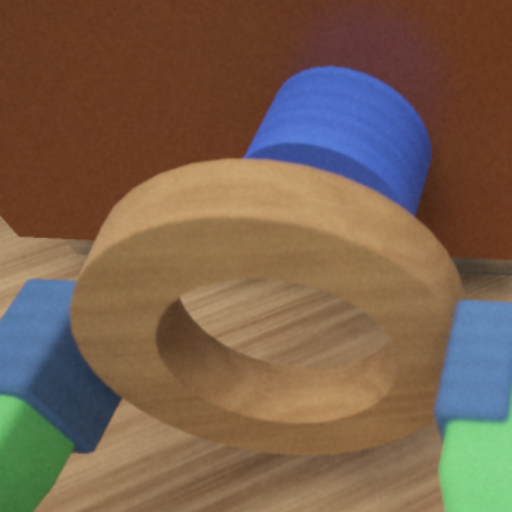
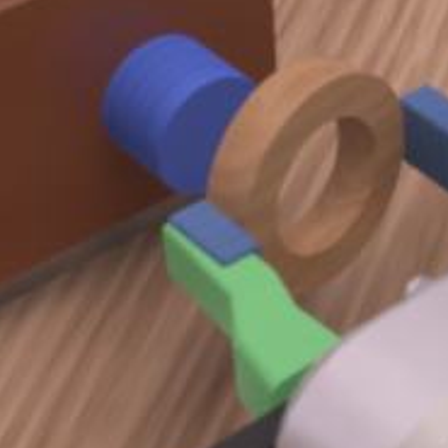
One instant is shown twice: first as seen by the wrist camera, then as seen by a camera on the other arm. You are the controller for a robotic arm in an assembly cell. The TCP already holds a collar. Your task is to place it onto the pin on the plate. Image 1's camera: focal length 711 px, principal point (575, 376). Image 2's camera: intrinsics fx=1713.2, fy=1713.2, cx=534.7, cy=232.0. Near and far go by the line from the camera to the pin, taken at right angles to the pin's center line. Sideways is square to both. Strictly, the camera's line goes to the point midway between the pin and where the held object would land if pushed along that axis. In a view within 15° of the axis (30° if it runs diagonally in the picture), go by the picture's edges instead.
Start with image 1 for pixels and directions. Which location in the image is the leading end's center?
(294, 301)
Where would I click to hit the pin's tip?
(323, 214)
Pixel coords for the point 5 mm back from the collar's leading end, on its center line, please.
(288, 332)
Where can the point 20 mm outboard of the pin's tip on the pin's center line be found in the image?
(281, 322)
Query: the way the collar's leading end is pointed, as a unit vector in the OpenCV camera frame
[-0.10, -0.79, 0.61]
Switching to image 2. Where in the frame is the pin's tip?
(214, 136)
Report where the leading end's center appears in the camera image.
(288, 167)
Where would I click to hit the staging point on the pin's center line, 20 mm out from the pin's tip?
(282, 188)
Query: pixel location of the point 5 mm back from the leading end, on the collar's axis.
(310, 177)
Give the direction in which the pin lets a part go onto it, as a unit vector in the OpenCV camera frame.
[-0.70, -0.49, 0.51]
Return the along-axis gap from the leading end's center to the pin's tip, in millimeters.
19 mm
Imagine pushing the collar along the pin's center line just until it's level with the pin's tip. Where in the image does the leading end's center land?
(223, 118)
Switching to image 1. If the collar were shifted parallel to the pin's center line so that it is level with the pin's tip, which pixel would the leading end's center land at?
(333, 198)
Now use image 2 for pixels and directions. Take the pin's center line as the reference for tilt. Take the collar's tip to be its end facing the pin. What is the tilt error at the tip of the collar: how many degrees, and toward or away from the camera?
4° toward the camera
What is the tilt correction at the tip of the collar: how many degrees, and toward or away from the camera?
4° away from the camera
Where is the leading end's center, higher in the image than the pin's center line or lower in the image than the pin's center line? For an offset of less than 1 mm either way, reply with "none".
higher
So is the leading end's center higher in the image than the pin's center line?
yes
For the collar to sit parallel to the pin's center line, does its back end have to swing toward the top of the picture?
no
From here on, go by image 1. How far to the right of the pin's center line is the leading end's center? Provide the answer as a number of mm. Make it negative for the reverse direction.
0
